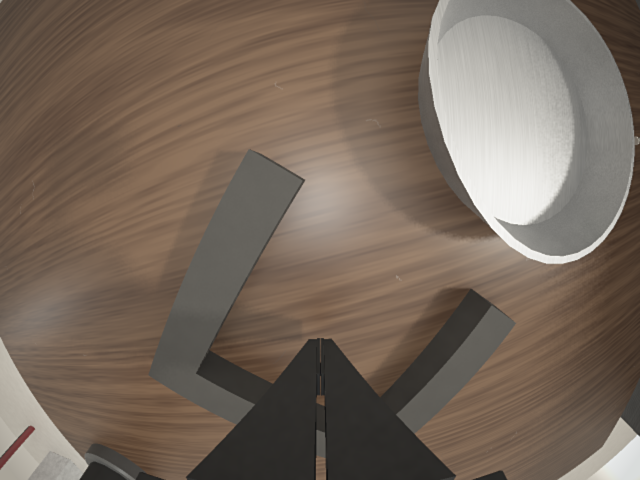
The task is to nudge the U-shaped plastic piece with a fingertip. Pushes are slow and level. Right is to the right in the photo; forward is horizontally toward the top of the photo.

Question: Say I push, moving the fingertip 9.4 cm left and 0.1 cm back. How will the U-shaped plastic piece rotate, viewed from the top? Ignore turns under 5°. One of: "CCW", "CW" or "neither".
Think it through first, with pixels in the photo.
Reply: The push goes from [320, 348] to [148, 335].
In the photo, it goes mostly left.
The center of mass is at [310, 374]. Projected to the push's height, it's at [310, 379].
The push's line passes above the center of mass.
Pushing left, above the center of mass, turns it counterclockwise.
Answer: CCW
